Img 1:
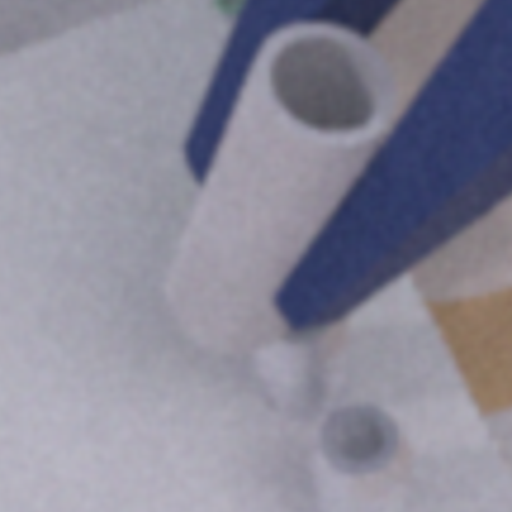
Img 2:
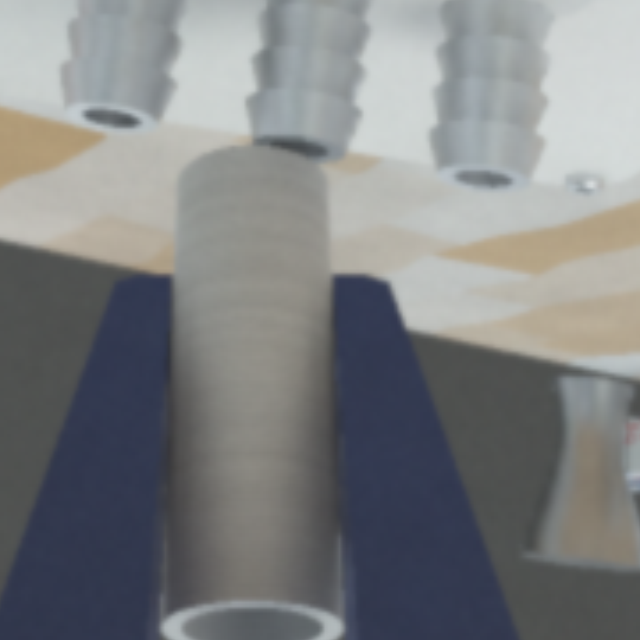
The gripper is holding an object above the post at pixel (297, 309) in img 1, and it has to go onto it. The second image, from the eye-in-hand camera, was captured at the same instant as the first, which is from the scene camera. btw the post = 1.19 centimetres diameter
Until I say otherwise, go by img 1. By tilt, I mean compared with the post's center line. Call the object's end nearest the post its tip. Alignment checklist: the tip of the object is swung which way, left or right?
left
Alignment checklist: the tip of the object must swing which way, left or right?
right
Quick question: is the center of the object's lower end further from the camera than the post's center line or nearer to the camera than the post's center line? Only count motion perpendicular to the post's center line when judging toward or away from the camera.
further
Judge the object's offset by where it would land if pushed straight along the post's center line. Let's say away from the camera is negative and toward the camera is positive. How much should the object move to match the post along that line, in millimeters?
+1.5 mm
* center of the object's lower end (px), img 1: [230, 297]
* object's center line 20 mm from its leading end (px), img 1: [271, 206]
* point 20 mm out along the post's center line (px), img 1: [287, 222]
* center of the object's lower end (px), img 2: [252, 184]
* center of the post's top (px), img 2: [299, 149]
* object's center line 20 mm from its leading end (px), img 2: [252, 365]
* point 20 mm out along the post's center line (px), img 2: [274, 350]
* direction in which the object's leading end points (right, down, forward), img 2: [0.00, -0.80, 0.61]
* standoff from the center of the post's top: 2.4 mm
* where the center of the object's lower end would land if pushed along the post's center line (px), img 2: [255, 161]
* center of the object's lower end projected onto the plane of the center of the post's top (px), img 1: [232, 307]
